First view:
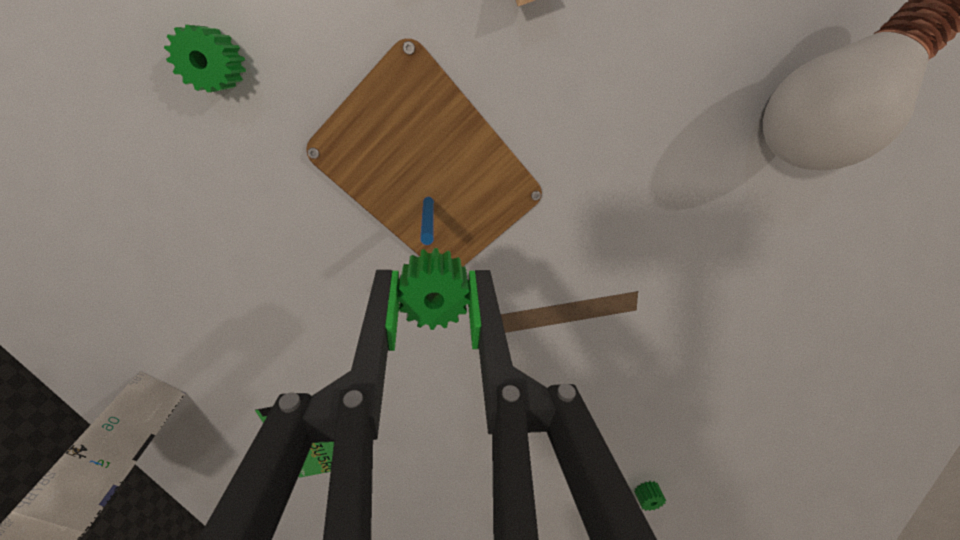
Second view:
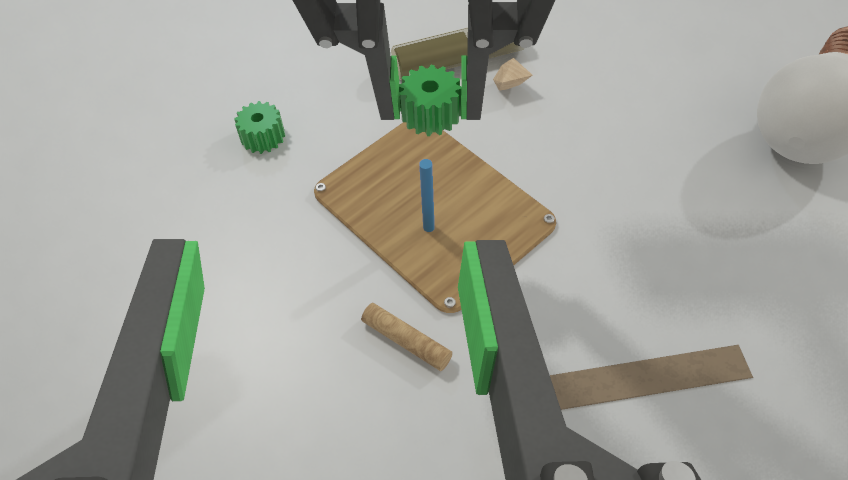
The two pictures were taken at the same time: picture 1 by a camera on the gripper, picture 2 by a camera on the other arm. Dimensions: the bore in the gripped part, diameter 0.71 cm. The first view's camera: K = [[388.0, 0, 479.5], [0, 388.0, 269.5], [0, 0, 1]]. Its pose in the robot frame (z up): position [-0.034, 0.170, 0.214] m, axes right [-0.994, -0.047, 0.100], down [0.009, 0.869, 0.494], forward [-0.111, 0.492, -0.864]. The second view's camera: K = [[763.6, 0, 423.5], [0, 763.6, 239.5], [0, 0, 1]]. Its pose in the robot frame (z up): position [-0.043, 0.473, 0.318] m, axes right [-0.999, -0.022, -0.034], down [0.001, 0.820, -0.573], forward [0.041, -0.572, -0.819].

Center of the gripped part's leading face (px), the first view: (434, 277)
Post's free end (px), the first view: (426, 239)
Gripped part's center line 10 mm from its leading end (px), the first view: (434, 291)
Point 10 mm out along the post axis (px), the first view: (426, 249)
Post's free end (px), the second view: (425, 163)
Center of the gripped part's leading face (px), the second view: (431, 113)
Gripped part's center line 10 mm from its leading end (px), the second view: (430, 96)
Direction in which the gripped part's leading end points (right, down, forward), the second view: [0.03, 0.57, 0.82]
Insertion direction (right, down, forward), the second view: [0.03, 0.57, 0.82]
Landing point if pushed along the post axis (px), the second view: (432, 165)
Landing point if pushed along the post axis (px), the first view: (434, 240)
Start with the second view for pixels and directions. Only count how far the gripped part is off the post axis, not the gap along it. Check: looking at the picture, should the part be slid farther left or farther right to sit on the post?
Farther left
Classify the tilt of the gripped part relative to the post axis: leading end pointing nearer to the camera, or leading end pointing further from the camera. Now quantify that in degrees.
0.0 degrees
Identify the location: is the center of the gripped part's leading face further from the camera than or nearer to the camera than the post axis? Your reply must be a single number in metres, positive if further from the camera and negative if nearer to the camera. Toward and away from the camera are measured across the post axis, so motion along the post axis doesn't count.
-0.0009
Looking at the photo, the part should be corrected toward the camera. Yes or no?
No
